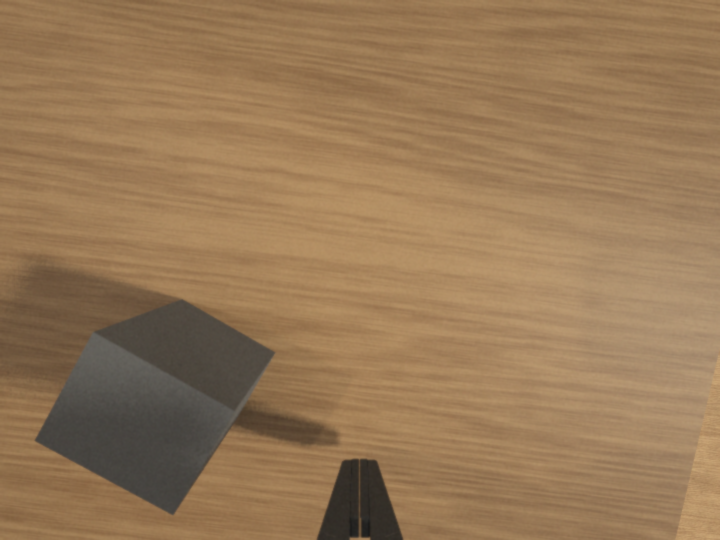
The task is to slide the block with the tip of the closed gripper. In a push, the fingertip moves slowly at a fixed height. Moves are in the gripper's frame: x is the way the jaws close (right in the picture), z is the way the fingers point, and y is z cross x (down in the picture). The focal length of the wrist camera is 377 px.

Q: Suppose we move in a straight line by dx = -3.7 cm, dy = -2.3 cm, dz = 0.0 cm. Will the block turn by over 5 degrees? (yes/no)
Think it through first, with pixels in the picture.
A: The push goes from [359, 466] to [237, 394].
In the picture, it goes mostly left.
The center of mass is at [178, 388]. Projected to the push's height, it's at [194, 374].
The push's line passes through the center of mass.
Pushing left, through the center of mass, slides it with almost no turn.
Answer: no
